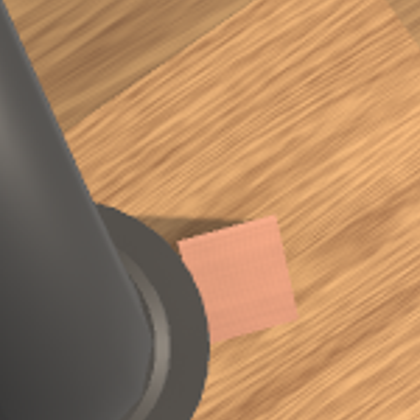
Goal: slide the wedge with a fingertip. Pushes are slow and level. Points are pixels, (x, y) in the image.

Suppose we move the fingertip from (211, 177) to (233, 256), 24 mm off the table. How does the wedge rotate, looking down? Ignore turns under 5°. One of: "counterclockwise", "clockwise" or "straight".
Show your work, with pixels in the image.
In the image, it goes mostly down.
The center of mass is at (235, 267).
The push's line passes through the center of mass.
Pushing down, through the center of mass, slides it with almost no turn.
Answer: straight
